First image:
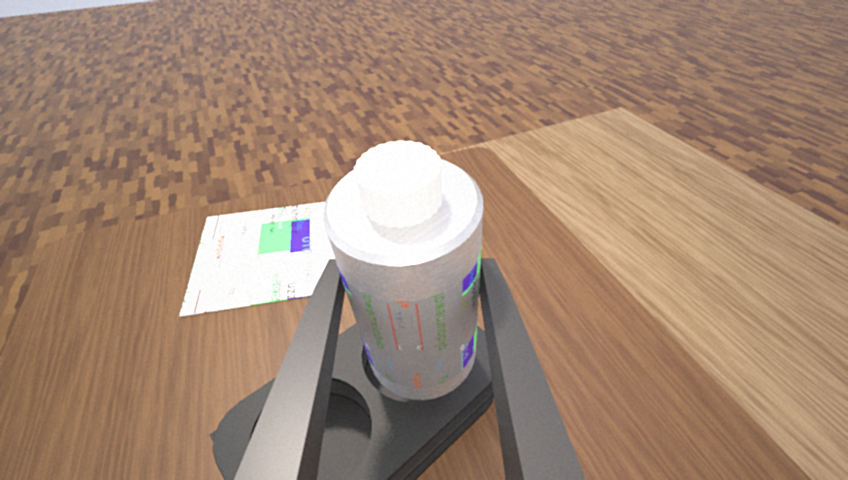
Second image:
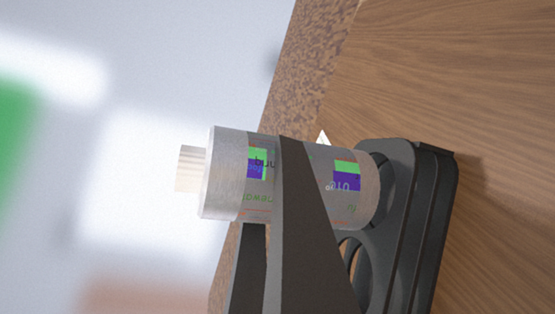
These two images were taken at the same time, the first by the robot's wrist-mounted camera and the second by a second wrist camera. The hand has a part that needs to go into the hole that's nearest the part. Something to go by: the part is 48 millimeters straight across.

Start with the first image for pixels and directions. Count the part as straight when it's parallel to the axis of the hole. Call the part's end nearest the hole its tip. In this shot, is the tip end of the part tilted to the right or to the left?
It's tilted to the right.

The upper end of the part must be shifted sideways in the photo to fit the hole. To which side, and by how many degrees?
Right, 3°

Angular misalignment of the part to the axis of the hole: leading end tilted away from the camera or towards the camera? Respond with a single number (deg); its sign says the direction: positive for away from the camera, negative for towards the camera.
+4

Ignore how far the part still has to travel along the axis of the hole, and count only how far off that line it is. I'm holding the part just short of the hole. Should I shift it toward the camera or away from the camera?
I should shift it away from the camera.
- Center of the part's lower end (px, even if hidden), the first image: (422, 349)
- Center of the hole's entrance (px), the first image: (414, 352)
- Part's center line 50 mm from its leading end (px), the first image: (413, 282)
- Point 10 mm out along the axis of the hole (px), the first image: (413, 340)
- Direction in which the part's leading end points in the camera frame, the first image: [0.06, 0.68, 0.73]
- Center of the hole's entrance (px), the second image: (367, 190)
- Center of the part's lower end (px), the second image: (356, 189)
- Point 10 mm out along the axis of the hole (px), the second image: (354, 187)
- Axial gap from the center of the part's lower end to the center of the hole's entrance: 1.26 cm
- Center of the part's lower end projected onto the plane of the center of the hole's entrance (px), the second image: (374, 193)
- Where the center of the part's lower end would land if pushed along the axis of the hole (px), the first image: (422, 364)

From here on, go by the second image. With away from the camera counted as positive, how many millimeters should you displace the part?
7.7 mm

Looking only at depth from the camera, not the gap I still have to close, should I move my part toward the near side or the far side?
Toward the far side.
